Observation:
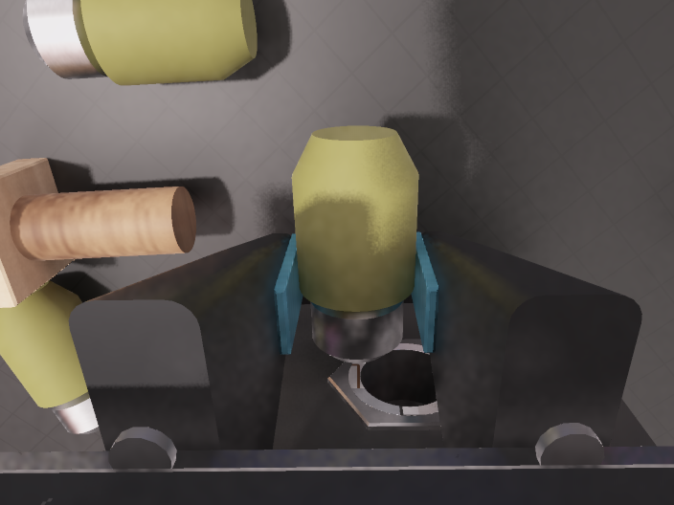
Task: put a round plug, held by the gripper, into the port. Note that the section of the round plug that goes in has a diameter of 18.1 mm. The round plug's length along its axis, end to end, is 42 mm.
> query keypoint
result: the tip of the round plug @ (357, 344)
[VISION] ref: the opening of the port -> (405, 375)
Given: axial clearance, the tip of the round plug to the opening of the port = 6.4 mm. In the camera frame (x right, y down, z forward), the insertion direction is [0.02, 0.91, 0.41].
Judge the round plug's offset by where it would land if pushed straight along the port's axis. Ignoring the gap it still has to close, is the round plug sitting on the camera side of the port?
No

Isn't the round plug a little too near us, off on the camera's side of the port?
No

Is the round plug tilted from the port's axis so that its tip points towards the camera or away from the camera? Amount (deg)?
0°

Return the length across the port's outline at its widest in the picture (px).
92 px

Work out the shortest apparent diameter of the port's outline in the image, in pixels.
57 px

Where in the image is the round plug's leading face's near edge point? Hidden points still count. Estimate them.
(356, 362)

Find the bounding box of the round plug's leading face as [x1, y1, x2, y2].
[326, 327, 388, 362]

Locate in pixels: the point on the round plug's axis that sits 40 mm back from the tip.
(354, 145)

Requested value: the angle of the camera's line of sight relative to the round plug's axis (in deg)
56°

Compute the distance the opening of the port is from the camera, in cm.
10.4 cm

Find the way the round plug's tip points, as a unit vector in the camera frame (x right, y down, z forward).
[0.02, 0.91, 0.41]

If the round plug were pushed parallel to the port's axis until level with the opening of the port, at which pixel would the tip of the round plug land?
(358, 370)
